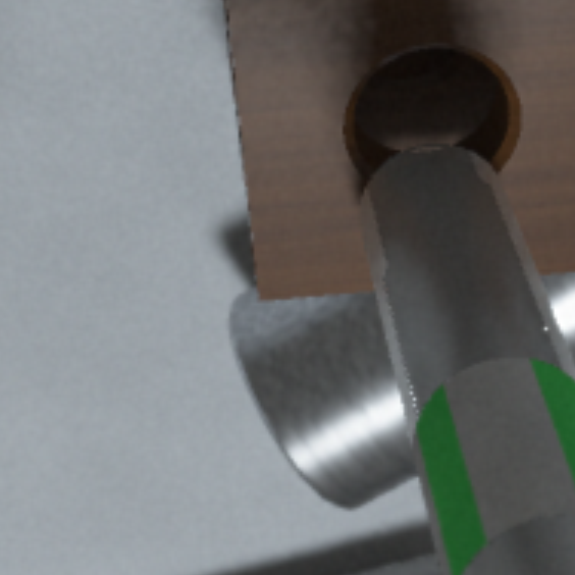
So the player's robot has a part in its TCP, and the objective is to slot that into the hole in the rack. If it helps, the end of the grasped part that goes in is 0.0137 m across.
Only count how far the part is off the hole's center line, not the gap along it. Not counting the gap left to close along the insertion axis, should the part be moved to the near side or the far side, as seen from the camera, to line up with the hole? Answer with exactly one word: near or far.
near
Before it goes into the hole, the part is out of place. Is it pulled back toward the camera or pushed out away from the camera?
Pushed out
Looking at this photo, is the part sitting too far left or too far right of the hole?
It's sitting too far left.
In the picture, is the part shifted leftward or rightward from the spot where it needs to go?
It's shifted leftward.
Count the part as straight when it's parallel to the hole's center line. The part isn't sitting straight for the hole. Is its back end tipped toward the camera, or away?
Toward
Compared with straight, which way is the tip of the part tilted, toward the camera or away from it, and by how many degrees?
Away from the camera, 9°
